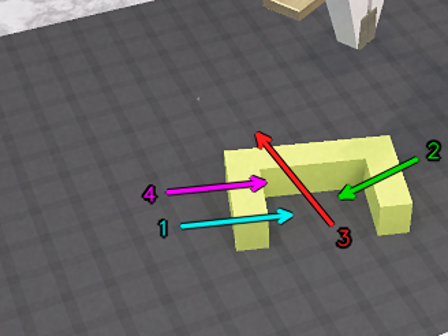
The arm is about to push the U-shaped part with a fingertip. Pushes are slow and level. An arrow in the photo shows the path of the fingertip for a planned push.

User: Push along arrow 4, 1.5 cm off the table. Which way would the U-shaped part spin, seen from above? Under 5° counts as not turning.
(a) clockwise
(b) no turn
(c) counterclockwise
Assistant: b
